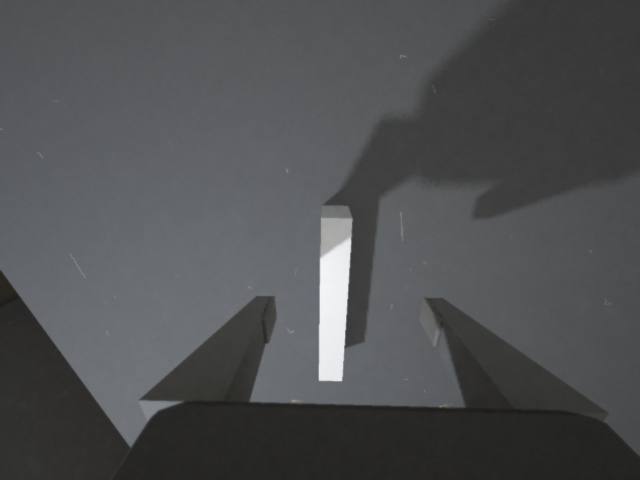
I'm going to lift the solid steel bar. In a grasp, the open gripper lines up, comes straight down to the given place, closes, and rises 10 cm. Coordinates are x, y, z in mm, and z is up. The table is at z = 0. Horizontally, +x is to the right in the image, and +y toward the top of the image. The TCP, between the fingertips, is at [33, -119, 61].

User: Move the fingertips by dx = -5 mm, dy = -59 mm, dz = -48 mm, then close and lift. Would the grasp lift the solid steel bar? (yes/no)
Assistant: yes

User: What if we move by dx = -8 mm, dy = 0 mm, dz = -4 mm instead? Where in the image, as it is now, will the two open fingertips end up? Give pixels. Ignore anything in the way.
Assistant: [262, 300] and [401, 302]
